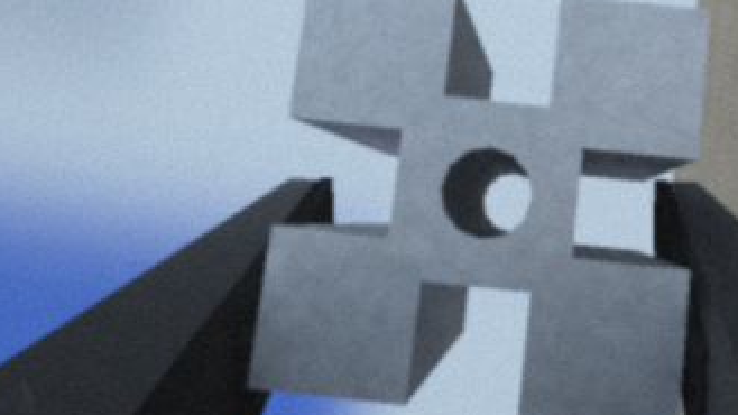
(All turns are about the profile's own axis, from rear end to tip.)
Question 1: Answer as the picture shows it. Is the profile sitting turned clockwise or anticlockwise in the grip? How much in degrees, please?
Clockwise, 6°
